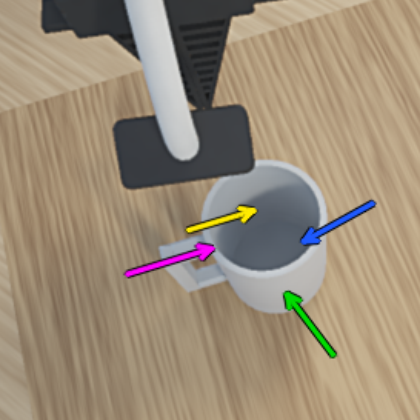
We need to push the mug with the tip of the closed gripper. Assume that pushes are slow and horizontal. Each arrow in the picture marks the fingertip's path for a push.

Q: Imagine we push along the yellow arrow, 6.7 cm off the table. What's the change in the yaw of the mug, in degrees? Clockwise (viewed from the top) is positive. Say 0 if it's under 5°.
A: 31
